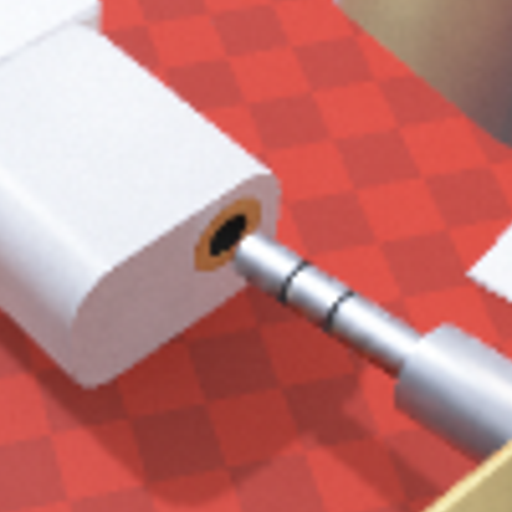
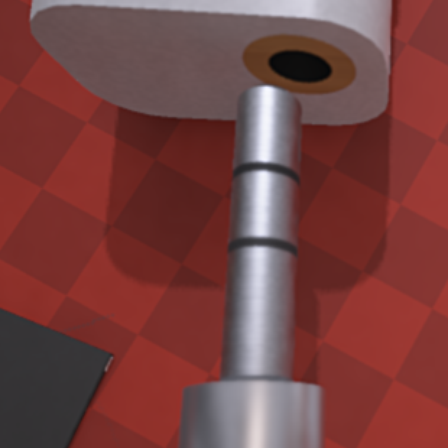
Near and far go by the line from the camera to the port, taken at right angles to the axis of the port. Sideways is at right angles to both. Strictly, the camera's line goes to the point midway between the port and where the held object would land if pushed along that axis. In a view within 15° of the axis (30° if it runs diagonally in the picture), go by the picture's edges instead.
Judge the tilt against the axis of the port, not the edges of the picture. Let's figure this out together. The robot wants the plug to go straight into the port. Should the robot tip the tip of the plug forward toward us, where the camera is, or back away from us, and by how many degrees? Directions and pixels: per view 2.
Forward toward us, 8 degrees.
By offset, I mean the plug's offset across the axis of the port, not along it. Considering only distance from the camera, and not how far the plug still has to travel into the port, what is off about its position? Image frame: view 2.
It is too close to the camera
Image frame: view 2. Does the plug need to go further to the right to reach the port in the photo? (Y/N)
Y
